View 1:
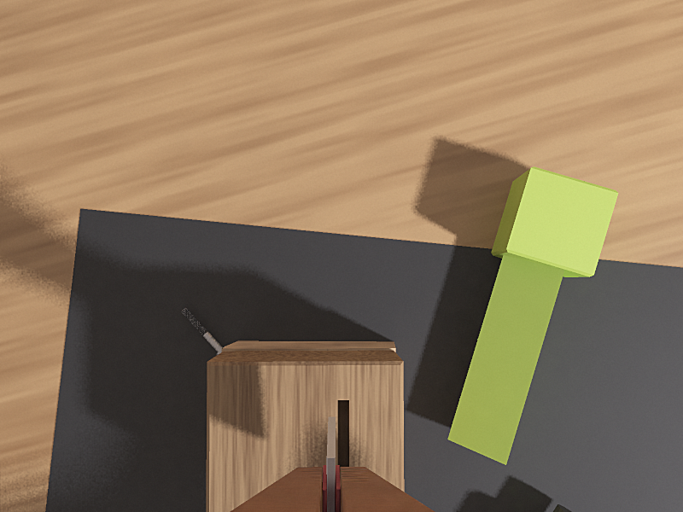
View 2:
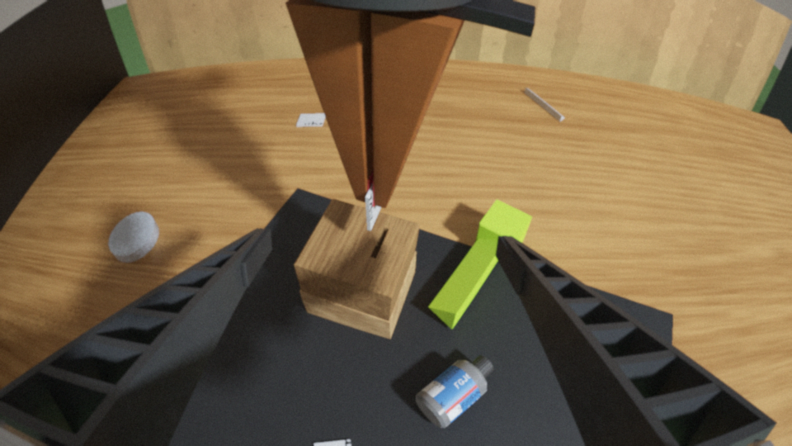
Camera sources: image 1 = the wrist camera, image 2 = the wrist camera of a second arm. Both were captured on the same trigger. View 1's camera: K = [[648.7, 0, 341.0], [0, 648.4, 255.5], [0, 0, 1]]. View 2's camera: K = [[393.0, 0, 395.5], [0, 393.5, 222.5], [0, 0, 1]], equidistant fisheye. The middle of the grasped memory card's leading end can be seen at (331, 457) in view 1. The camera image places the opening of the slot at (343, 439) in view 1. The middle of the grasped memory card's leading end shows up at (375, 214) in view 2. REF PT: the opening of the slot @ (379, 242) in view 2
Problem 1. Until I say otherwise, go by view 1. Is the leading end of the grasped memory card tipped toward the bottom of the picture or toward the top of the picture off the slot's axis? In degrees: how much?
up, 5.8°
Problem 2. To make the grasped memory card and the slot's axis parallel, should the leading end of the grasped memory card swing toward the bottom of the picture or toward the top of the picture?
down
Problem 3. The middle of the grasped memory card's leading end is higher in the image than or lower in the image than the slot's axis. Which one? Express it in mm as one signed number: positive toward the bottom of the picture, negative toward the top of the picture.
-1.0
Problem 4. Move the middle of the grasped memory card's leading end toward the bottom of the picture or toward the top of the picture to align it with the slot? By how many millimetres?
down, 1.0 mm
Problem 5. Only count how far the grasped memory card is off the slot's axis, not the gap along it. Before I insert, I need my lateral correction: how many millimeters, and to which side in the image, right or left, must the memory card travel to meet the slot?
3.8 mm, right
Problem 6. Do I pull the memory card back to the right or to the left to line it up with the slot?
right
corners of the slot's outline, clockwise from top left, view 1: (337, 400), (349, 400), (349, 479), (337, 479)
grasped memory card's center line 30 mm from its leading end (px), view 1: (331, 502)
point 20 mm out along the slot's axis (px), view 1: (344, 455)
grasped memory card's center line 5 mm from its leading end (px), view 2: (375, 210)
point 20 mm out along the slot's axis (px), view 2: (381, 223)
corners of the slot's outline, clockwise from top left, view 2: (383, 227), (389, 228), (375, 258), (370, 256)
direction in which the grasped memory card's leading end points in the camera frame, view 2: [-0.03, 0.56, 0.83]
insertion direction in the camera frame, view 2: [-0.07, 0.63, 0.77]
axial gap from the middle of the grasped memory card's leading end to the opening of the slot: 25.0 mm
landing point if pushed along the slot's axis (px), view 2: (375, 239)
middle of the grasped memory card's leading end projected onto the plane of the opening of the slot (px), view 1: (331, 436)
